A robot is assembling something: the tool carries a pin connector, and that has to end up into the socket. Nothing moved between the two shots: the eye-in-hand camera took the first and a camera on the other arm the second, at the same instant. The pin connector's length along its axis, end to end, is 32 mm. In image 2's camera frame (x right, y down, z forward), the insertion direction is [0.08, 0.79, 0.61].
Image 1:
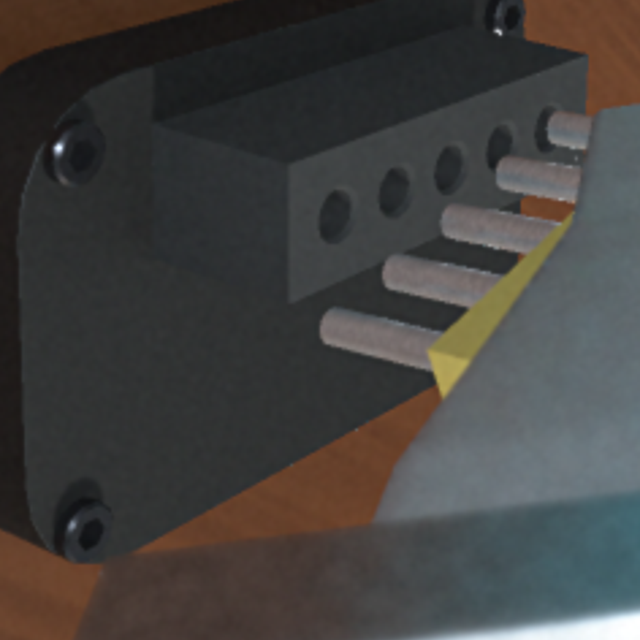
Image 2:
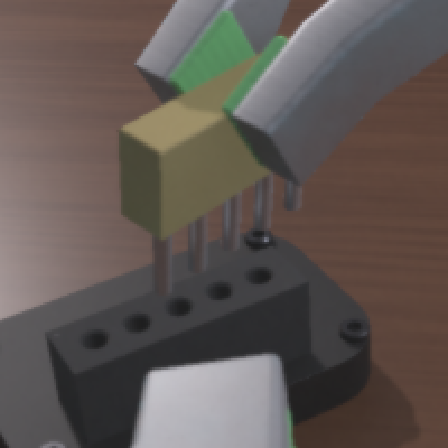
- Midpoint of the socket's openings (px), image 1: [452, 168]
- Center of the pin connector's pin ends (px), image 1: [452, 220]
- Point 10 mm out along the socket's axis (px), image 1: [537, 192]
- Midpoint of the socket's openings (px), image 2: [178, 306]
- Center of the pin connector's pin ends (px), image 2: [230, 245]
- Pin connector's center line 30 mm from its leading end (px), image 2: [235, 96]
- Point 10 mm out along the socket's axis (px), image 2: [173, 260]
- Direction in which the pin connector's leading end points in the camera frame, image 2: [-0.02, 0.75, 0.66]
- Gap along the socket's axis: 8.6 mm
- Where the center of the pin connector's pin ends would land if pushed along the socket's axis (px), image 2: [233, 285]
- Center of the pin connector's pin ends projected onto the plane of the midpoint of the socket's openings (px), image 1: [377, 198]

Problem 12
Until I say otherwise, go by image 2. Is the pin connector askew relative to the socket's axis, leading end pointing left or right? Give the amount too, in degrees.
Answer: Left, 5°

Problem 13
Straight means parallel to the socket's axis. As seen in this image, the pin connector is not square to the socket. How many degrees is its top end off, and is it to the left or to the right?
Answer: 5 degrees, to the right

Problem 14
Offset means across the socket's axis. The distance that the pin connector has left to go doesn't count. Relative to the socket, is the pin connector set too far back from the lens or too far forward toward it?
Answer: Too far back from the lens, 4.4 mm.

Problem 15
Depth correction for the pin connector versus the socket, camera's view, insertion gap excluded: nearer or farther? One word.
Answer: nearer

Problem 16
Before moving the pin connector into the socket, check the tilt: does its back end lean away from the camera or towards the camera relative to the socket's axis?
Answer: Towards

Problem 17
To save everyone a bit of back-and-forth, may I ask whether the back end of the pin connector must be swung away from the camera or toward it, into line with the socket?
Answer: Away

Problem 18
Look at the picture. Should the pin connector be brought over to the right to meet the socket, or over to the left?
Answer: left

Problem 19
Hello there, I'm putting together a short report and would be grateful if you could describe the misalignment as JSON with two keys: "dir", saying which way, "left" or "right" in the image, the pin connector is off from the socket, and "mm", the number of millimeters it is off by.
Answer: {"dir": "right", "mm": 9.8}

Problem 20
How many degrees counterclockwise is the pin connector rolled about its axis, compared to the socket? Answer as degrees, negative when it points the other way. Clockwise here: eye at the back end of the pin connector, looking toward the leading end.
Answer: 18

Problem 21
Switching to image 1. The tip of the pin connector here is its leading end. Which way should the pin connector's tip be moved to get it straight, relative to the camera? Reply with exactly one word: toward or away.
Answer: toward

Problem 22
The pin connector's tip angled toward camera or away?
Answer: away
